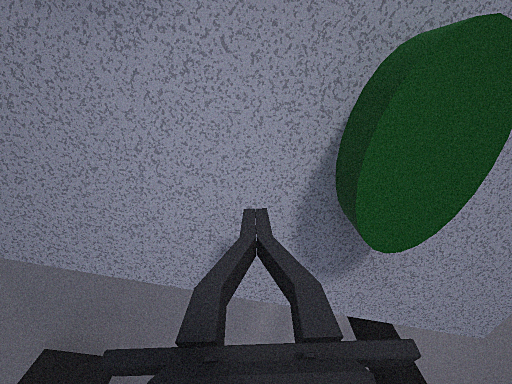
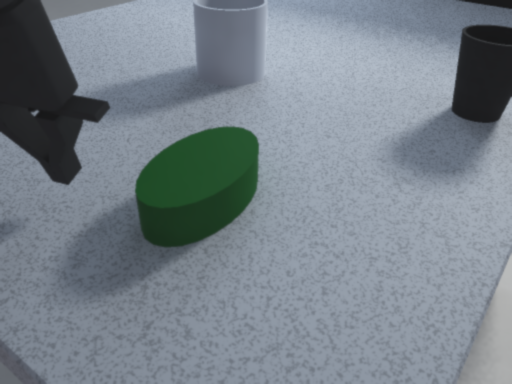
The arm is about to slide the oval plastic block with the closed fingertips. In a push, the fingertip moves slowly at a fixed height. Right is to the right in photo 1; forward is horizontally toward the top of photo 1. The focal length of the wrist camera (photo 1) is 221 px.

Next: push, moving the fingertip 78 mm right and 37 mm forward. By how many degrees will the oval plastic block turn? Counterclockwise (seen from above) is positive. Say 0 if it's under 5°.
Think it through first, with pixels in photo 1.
The push goes from (255, 218) to (393, 162).
In photo 1, it goes mostly right.
The center of mass is at (409, 152). Projected to the push's height, it's at (416, 155).
The push's line passes through the center of mass.
Pushing right, through the center of mass, slides it with almost no turn.
Answer: 0
